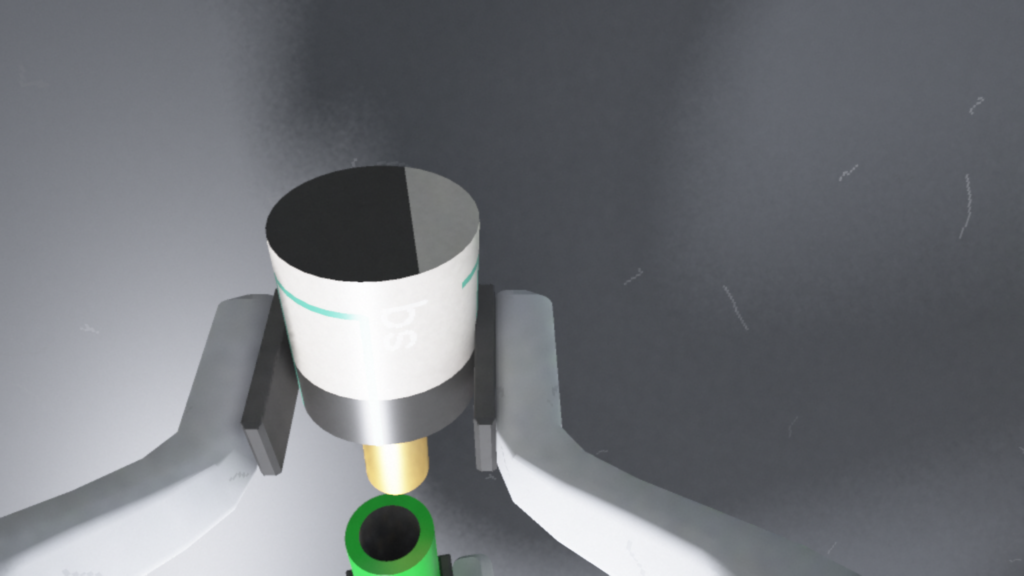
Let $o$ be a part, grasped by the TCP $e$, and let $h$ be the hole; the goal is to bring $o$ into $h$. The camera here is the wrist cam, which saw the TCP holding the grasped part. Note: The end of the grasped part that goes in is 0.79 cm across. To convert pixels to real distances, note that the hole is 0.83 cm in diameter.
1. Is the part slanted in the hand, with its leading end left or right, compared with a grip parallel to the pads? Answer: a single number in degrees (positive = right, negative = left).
-3
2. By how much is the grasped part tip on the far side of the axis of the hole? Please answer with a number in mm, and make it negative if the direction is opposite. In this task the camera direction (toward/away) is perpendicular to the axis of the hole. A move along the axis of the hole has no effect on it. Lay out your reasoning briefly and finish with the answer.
Leading end at (397, 468), hole at (389, 532)
Gap along the axis ≈ 11.0 mm
Pushed straight in, it lands at (404, 511)
Its miss has a component of 17.0 px to the far side
Scale that way ≈ 6.62 px/mm
Offset = 17.0 / 6.62 = 2.6 mm
Answer: 2.6
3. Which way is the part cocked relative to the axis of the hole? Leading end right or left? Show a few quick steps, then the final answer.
Leading end at (397, 468)
30 mm back along its center line: (382, 304)
If it were straight, that would be at (371, 307)
The difference has a component of 11.3 px right
At about 10.01 px/mm, that's 11.3 / 10.01 = 1.1 mm
Its tail end leans asin(1.1 / 30) = 2° that way, so its leading end points left
Answer: Left
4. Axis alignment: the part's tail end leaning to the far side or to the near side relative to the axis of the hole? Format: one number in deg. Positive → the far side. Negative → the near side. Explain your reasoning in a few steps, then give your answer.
If it were straight, the part would be seen about 33° from end-on
It's seen about 33° from end-on
Its tail end leans 33 - 33 = 0°
Answer: 0
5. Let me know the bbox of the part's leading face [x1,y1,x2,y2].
[366, 442, 428, 495]
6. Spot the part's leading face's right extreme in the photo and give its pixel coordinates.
(428, 462)
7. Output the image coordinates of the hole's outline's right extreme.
(419, 525)
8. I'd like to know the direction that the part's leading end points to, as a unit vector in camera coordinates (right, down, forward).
[-0.05, 0.71, 0.70]
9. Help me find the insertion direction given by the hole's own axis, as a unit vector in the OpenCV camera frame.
[-0.01, 0.70, 0.71]
